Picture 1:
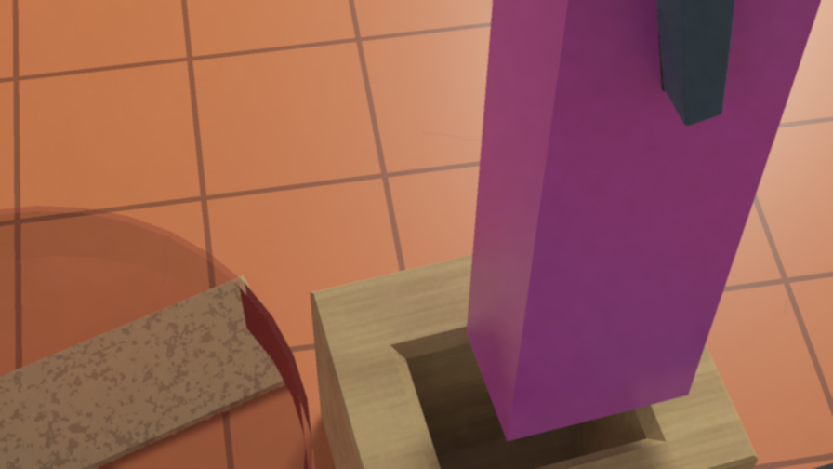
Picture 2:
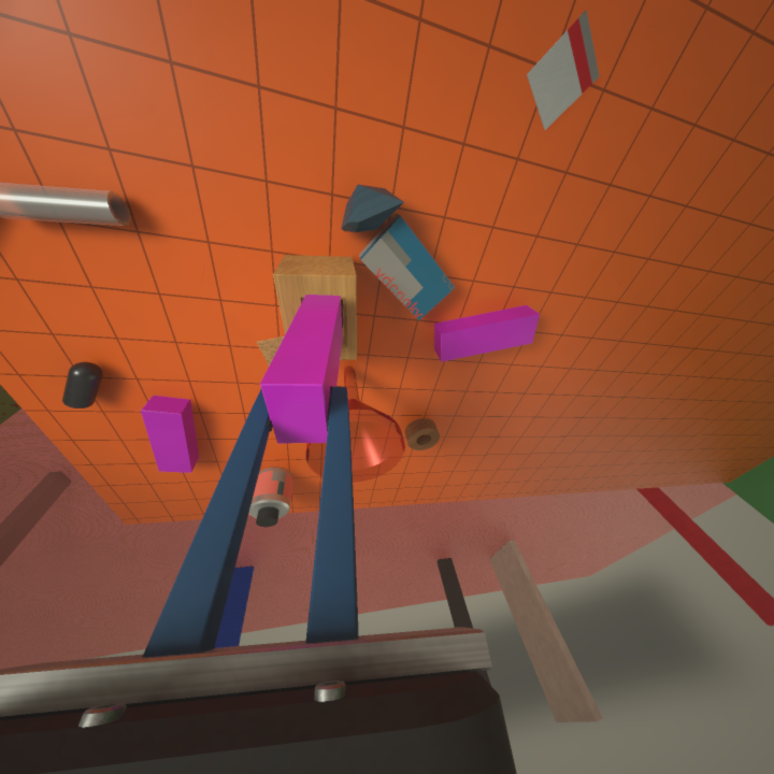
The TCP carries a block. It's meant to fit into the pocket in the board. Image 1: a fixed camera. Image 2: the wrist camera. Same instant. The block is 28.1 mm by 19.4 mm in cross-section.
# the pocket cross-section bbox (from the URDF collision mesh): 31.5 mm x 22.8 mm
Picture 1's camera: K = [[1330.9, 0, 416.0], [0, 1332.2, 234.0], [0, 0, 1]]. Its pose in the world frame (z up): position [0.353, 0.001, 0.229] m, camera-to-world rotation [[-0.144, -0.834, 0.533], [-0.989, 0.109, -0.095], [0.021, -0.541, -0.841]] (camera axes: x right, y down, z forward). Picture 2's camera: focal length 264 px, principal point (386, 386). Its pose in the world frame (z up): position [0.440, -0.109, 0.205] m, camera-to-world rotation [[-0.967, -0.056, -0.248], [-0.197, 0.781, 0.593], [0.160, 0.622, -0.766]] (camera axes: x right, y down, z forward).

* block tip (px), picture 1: (575, 364)
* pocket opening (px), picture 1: (525, 392)
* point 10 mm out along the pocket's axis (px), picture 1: (531, 362)
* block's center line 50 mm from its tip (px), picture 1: (620, 139)
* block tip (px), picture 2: (325, 318)
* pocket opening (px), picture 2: (326, 324)
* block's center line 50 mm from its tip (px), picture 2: (313, 362)
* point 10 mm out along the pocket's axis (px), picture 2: (325, 331)
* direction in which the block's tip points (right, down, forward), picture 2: [-0.07, -0.61, 0.79]
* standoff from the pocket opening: 6 mm
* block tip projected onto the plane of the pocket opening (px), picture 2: (325, 314)
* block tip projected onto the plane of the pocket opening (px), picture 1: (570, 383)
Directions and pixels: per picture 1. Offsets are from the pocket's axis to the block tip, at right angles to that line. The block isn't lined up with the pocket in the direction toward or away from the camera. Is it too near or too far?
Too far
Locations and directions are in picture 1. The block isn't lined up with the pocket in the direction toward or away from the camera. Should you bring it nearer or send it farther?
Nearer
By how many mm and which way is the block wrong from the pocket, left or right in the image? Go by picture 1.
6 mm right
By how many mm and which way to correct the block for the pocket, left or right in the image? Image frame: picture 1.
6 mm left
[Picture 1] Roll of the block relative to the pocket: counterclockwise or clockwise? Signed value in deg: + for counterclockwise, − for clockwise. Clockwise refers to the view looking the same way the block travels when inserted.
0
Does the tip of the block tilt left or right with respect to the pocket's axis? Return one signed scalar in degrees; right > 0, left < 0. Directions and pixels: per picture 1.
2
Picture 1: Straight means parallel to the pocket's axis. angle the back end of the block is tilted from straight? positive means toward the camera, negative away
-5°
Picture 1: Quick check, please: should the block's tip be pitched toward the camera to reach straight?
No
